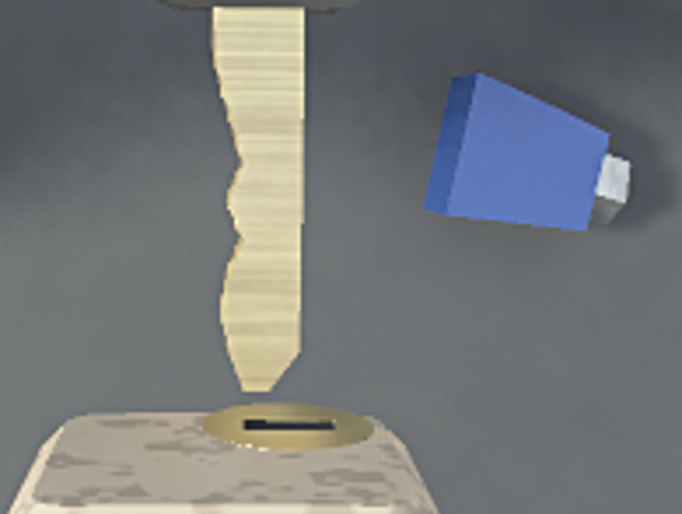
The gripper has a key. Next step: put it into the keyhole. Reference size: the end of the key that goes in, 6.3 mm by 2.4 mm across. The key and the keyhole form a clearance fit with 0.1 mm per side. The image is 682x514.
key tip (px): [254, 387]
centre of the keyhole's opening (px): [288, 425]
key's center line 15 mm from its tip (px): [256, 194]
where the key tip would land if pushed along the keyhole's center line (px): [254, 401]
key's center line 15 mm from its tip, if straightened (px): [256, 194]
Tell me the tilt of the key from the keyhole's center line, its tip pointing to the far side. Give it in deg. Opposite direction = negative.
0
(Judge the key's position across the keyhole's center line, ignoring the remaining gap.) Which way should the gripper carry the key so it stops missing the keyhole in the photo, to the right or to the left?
It should carry it to the right.
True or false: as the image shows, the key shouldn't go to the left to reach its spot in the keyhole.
True
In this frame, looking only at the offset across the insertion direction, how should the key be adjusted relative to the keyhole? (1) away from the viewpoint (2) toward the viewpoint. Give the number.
2
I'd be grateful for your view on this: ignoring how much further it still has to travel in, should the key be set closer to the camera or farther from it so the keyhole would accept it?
closer
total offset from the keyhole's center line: 7.2 mm
